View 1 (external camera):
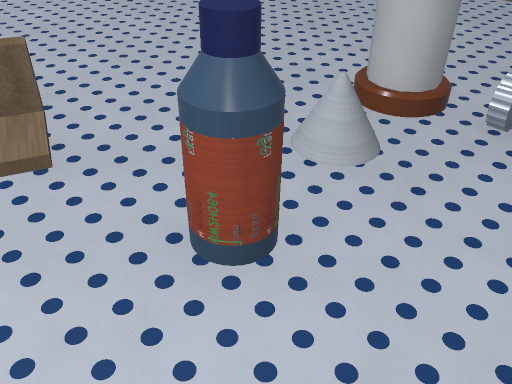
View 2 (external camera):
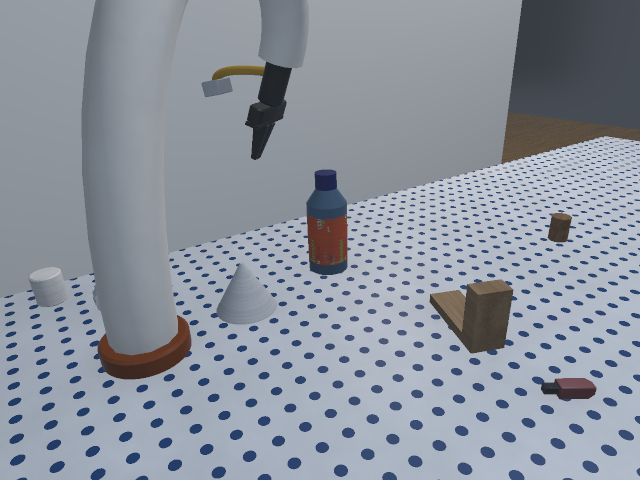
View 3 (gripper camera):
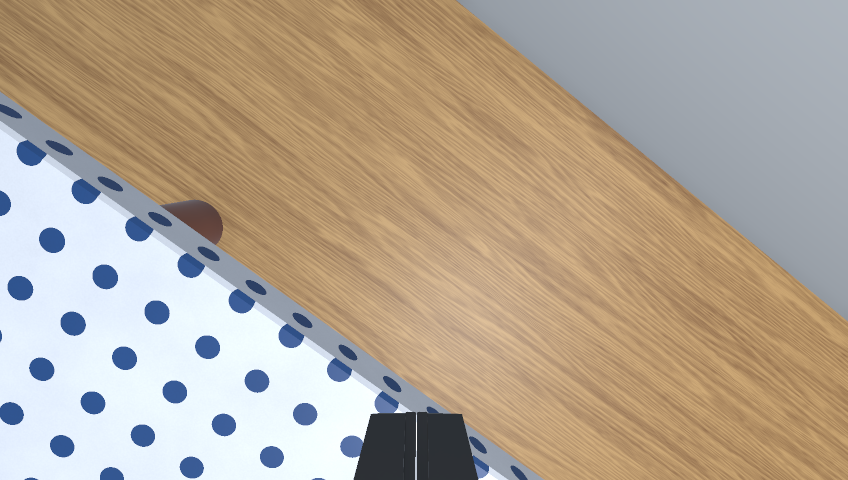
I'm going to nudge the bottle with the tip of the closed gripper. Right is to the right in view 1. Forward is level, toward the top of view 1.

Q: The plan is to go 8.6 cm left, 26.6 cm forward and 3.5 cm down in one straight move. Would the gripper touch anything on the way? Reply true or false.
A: false
